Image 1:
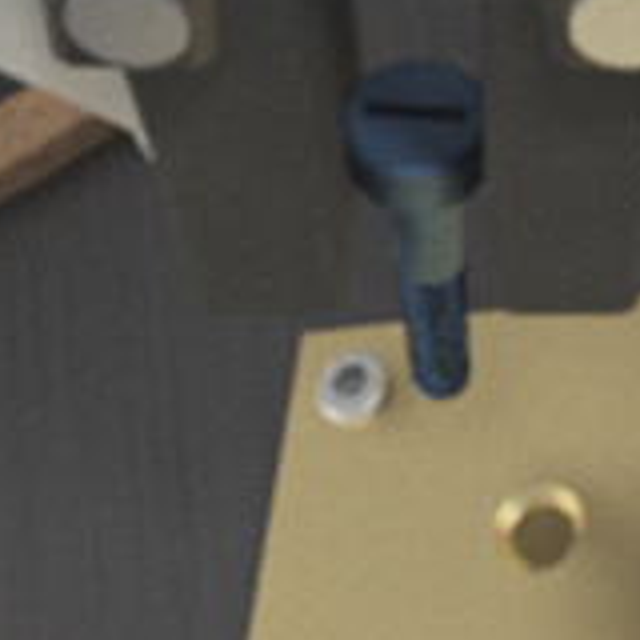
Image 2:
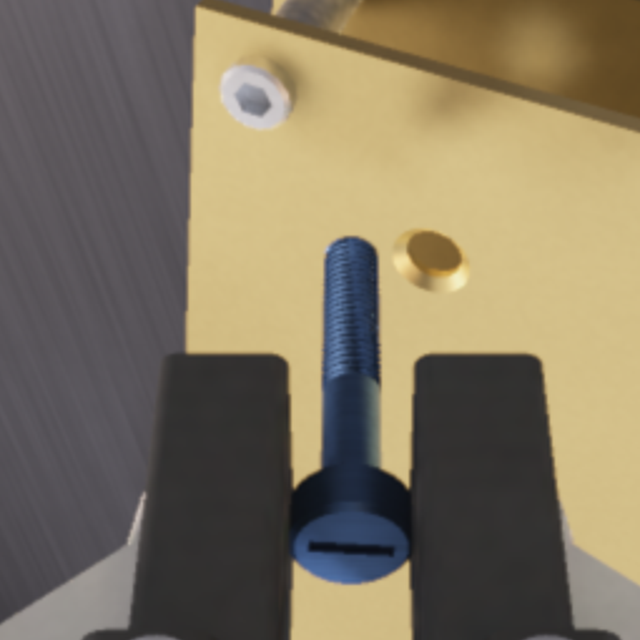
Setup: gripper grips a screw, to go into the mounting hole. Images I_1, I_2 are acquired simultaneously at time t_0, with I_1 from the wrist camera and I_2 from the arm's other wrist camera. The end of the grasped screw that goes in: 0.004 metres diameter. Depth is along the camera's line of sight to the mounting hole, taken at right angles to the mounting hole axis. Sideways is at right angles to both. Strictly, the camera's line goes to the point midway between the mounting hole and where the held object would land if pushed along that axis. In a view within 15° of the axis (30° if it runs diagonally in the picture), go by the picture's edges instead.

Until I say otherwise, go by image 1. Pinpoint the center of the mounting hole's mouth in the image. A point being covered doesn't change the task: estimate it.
(537, 528)

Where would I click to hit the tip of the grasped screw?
(441, 376)

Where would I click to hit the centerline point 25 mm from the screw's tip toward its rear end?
(417, 133)

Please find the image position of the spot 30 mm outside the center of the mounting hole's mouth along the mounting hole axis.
(336, 294)

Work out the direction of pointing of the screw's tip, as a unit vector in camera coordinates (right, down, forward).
[0.00, 0.51, 0.86]

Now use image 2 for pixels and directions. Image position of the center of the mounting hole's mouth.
(430, 260)

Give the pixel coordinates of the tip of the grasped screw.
(351, 255)

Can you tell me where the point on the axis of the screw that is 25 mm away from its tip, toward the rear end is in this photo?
(351, 526)

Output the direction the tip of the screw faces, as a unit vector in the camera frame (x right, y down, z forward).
[0.00, -0.67, 0.75]

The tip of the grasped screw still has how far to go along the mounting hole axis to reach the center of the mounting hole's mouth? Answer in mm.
9 mm

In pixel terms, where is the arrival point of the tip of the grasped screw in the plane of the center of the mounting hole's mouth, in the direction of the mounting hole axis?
(394, 179)

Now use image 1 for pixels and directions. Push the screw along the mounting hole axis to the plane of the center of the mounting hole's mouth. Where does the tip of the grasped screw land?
(494, 440)

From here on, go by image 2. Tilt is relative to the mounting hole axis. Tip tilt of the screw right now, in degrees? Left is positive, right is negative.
+19°

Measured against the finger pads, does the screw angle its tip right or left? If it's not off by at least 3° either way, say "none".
none

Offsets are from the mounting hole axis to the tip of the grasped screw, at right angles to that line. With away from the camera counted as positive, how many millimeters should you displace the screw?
6 mm

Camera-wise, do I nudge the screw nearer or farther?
farther

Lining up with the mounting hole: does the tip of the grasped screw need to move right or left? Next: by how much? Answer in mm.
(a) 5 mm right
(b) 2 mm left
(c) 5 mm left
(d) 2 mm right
a

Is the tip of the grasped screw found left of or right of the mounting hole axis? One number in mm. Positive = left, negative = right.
+5

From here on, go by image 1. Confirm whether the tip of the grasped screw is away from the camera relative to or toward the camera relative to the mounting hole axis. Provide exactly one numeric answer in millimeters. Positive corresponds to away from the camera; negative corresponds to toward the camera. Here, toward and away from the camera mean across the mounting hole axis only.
+8

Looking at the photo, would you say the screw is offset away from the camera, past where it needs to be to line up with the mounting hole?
Yes
